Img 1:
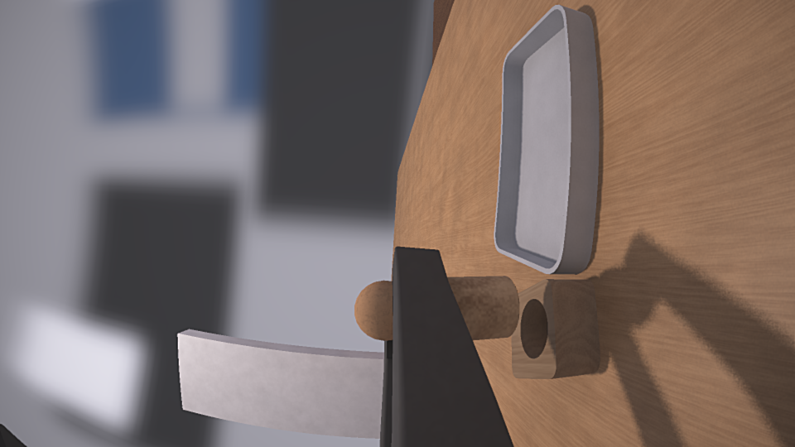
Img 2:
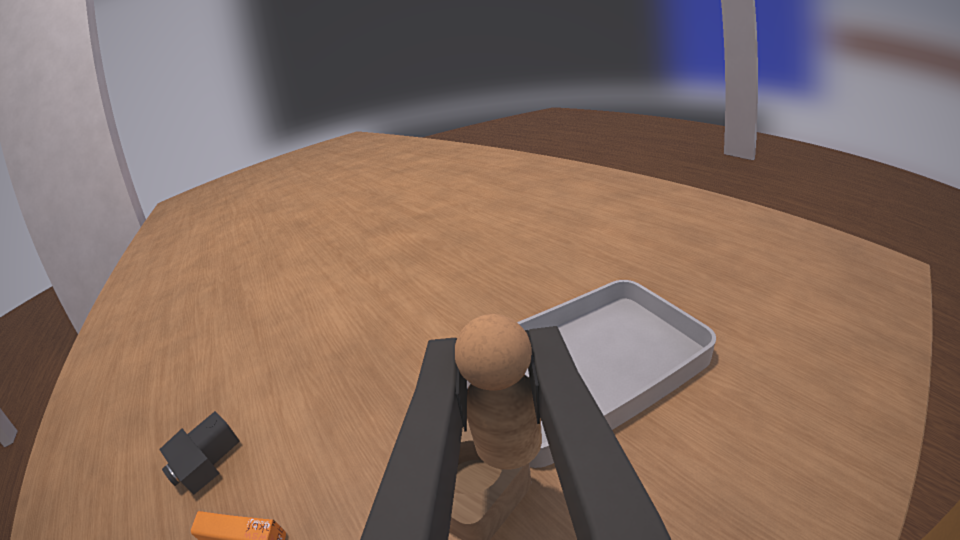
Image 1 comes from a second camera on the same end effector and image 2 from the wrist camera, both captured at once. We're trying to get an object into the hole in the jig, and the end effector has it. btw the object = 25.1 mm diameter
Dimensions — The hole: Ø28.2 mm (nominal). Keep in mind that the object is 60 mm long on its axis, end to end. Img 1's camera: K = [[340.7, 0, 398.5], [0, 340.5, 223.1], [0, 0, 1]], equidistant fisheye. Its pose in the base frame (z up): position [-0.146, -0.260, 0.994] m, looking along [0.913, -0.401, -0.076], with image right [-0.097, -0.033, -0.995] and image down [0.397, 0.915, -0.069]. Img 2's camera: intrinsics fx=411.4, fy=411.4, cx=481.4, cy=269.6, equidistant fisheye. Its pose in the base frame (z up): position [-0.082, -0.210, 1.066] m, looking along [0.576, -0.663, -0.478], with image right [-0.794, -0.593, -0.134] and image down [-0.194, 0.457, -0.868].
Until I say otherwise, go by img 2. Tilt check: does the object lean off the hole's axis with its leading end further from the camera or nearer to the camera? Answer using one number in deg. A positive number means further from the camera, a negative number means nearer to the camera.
4.1

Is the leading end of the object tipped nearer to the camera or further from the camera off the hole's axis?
further

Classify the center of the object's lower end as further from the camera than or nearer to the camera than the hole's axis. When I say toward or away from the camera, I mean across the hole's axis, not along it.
nearer

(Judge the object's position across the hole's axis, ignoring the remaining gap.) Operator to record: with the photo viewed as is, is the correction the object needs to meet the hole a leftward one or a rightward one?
Leftward

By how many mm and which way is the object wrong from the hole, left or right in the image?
17.4 mm right
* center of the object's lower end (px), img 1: (505, 306)
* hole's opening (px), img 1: (533, 328)
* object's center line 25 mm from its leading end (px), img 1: (446, 309)
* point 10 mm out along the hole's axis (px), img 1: (513, 329)
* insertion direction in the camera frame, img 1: [0.99, 0.07, 0.08]
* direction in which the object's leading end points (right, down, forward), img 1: [0.99, 0.03, 0.14]
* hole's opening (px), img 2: (469, 466)
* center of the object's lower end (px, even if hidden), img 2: (508, 441)
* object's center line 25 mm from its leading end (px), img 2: (501, 401)
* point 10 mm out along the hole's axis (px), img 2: (465, 452)
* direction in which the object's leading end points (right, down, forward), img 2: [0.14, 0.83, 0.54]
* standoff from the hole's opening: 21.0 mm
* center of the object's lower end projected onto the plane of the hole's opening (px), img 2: (513, 471)
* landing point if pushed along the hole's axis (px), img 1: (550, 306)

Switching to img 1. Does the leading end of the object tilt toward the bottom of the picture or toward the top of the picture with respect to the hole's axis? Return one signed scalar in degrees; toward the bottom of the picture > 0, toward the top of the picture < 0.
-3.2

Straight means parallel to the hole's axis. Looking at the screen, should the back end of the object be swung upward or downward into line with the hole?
upward
